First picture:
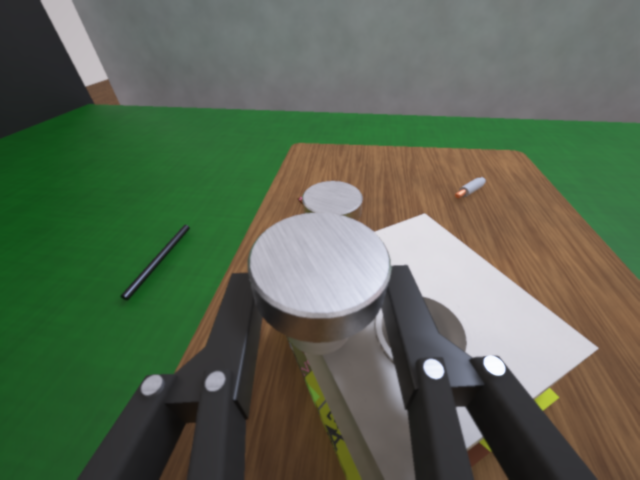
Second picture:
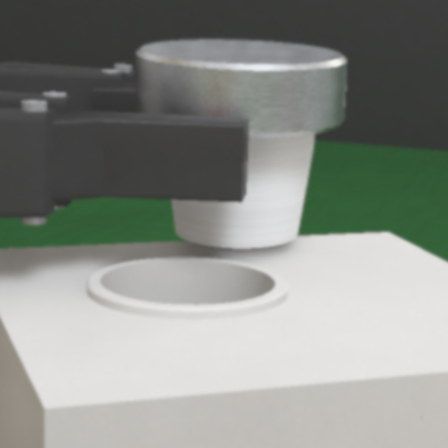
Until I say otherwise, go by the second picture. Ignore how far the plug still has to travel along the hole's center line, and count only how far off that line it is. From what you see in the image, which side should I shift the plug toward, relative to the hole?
The left

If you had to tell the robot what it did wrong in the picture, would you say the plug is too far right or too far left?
I'd say it's too far right.

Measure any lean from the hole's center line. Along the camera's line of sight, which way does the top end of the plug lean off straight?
Toward the camera

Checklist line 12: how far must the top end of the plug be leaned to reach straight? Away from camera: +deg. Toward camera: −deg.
3°

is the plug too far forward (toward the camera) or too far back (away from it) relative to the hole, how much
too far back, 40.2 mm

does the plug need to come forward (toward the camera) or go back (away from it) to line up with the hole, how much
forward, 40.2 mm
